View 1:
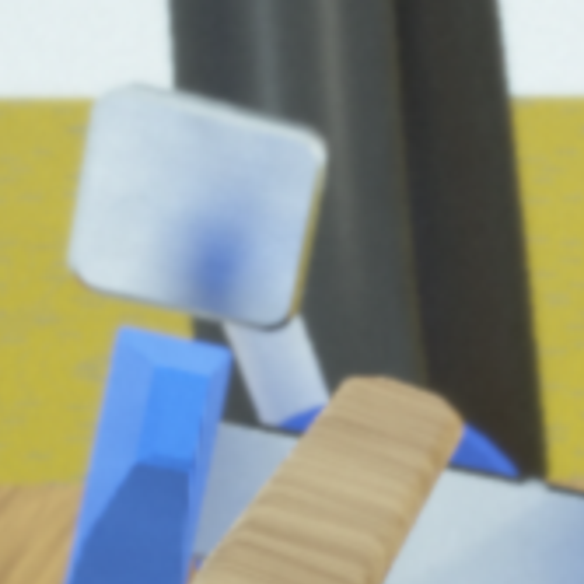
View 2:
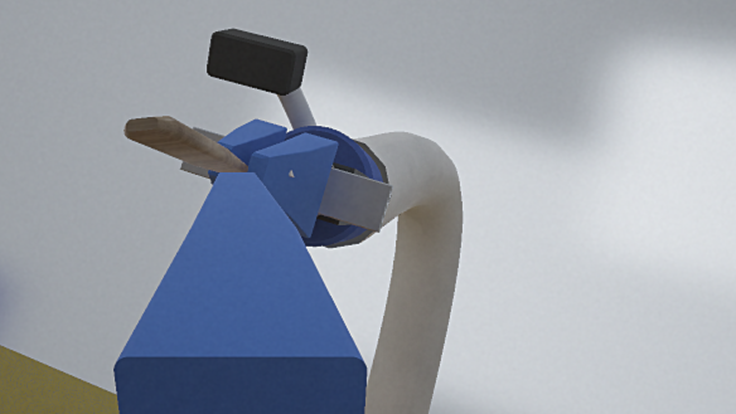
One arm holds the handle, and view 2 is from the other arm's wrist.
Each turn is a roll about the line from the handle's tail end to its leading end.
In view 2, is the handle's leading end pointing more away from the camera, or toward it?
Toward
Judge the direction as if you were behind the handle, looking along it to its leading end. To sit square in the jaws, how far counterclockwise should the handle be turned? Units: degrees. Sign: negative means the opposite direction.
+22
